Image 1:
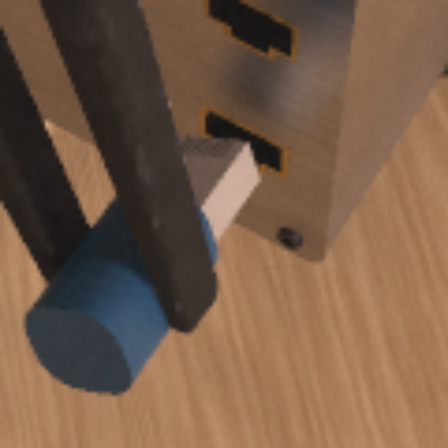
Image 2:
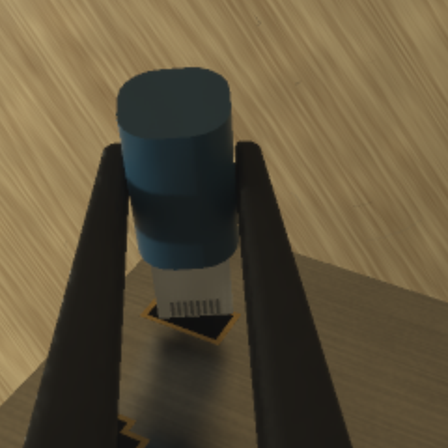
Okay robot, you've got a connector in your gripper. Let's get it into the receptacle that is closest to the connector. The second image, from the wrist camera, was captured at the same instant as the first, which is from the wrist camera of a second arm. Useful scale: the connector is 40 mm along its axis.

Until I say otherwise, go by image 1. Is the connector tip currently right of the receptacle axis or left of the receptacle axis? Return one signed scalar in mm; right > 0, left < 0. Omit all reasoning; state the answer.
-1.7
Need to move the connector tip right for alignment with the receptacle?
Yes
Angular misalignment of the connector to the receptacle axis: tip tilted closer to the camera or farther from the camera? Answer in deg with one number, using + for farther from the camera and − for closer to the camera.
15
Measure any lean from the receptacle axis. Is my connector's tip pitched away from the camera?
Yes.
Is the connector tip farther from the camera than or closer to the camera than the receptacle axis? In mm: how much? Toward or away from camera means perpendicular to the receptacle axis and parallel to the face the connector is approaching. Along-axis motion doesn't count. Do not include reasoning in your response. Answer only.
Closer, 1.4 mm
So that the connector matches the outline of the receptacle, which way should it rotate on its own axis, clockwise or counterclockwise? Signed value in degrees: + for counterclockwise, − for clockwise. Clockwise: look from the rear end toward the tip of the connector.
-27
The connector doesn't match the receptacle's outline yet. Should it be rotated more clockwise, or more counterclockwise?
It should be rotated more clockwise.
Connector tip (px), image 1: (219, 155)
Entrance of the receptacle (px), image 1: (244, 140)
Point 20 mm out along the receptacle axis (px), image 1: (169, 251)
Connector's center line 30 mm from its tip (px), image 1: (115, 299)
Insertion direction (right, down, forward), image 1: [0.52, -0.75, 0.42]
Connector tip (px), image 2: (195, 300)
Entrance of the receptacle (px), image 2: (190, 315)
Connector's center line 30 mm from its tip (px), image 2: (179, 159)
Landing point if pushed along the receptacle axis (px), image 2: (193, 323)
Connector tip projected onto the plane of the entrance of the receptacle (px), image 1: (236, 130)
